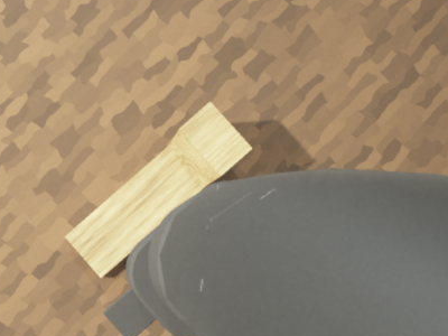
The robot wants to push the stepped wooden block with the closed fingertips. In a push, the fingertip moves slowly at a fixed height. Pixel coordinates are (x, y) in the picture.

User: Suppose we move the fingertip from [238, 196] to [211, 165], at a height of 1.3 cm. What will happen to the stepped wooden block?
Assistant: It slides, and turns counterclockwise by about 15° (seen from above).
